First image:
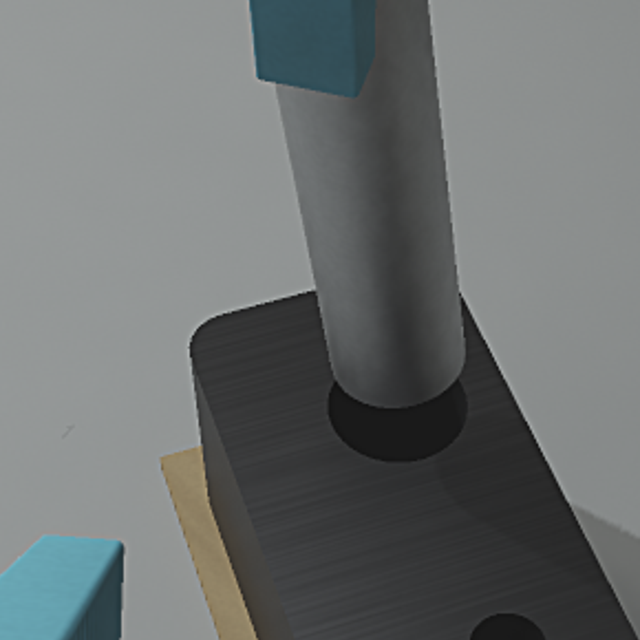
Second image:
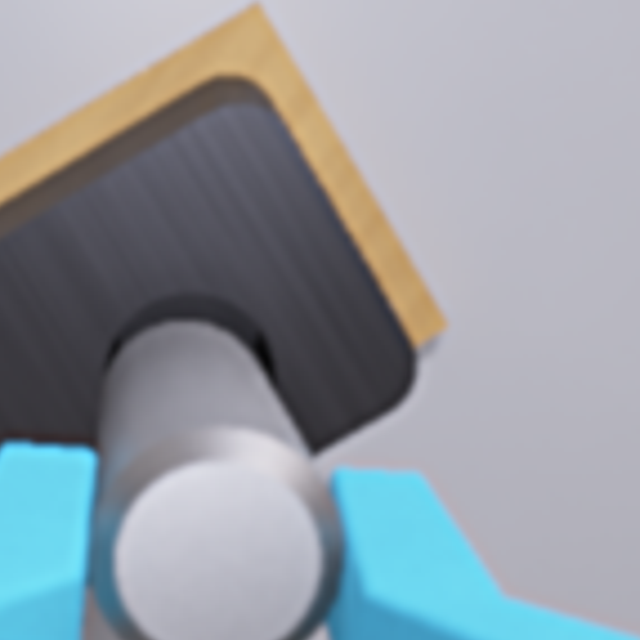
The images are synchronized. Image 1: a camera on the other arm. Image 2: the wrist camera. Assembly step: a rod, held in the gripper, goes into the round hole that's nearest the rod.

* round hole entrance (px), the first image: [397, 405]
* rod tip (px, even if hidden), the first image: [399, 365]
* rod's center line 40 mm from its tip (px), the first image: [362, 121]
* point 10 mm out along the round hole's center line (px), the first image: [399, 357]
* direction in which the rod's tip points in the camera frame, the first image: [0.12, 0.64, 0.76]
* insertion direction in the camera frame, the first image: [0.00, 0.61, 0.80]
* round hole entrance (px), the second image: [190, 376]
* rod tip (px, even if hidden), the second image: [183, 401]
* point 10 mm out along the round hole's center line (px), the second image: [191, 401]
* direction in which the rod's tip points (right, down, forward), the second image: [0.01, -0.07, 1.00]
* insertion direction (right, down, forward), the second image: [0.03, -0.20, 0.98]
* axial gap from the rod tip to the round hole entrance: 9.3 mm
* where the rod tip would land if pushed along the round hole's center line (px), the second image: [182, 378]
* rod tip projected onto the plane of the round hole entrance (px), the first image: [398, 410]
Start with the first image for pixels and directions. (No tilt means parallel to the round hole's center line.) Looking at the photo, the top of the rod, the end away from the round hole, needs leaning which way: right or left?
right
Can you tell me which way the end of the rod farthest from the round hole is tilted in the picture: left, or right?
Left
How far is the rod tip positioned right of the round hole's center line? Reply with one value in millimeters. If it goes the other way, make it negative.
0.1
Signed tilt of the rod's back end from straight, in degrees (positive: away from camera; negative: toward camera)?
+2°
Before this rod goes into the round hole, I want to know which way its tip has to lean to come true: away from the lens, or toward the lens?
Away from the lens
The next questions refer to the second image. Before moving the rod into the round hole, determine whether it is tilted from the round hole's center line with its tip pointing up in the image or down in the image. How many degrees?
down, 7°
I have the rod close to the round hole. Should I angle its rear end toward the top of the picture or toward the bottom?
Bottom
